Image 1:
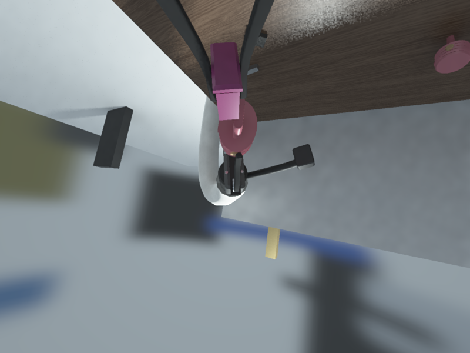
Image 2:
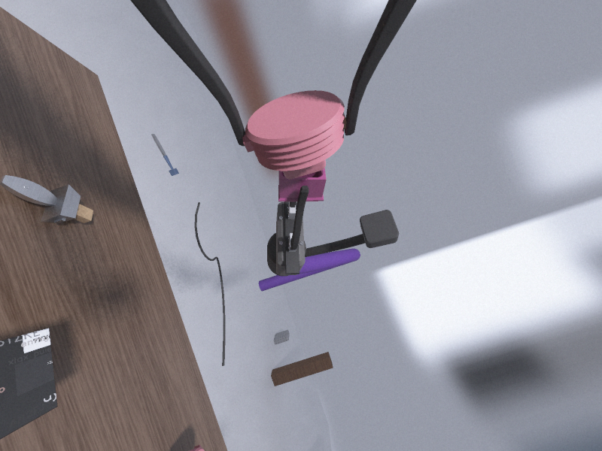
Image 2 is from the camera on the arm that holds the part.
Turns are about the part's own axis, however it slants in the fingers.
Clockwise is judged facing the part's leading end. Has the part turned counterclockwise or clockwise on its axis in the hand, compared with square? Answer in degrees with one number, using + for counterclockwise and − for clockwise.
-9
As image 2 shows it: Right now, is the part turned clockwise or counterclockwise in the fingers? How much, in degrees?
9 degrees counterclockwise
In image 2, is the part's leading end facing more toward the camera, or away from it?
away
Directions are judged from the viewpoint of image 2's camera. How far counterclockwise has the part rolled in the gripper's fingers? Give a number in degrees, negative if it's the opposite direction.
9
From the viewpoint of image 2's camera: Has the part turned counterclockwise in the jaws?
yes
